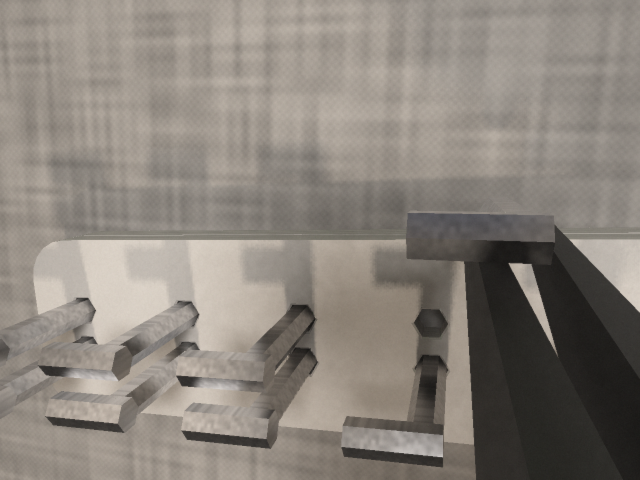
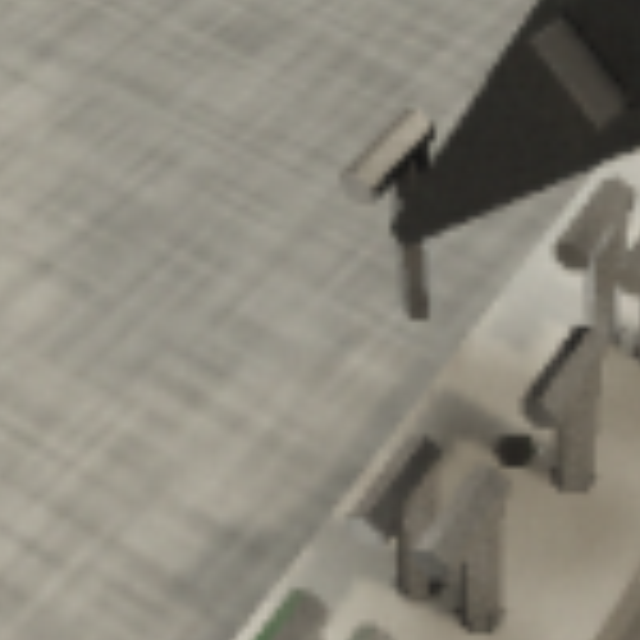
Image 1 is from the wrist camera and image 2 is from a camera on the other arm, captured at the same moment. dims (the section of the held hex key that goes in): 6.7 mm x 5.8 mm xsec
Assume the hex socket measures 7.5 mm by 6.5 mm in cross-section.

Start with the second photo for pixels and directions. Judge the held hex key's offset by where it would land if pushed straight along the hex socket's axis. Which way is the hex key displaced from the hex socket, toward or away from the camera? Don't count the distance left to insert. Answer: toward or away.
away
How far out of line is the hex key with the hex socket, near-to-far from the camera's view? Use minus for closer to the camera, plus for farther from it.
+24 mm
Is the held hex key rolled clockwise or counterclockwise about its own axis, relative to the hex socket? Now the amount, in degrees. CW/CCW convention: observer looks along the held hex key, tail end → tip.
2° clockwise
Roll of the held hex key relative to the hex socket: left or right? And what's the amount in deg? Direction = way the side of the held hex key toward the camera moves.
2° left
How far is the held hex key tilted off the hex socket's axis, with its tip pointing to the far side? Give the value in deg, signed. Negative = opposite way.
-1
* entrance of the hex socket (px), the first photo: (430, 323)
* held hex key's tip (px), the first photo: (496, 211)
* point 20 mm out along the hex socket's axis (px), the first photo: (425, 359)
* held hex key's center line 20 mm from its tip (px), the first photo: (506, 222)
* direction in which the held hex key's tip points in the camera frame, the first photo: [0.25, -0.13, 0.96]
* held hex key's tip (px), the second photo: (420, 308)
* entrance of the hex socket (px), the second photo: (514, 448)
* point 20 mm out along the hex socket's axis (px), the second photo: (517, 370)
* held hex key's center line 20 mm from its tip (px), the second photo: (413, 222)
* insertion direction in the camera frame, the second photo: [-0.02, 0.64, 0.77]
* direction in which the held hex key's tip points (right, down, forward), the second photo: [0.02, 0.65, 0.76]
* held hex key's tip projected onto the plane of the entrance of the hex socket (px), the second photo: (421, 337)
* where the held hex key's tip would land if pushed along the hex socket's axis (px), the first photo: (493, 207)
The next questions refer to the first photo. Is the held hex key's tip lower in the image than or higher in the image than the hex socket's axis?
higher
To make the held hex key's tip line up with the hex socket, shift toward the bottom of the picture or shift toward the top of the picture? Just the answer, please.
down
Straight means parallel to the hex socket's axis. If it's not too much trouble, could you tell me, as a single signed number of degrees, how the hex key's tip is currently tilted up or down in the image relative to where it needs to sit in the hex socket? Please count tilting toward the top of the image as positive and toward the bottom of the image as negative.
-2°
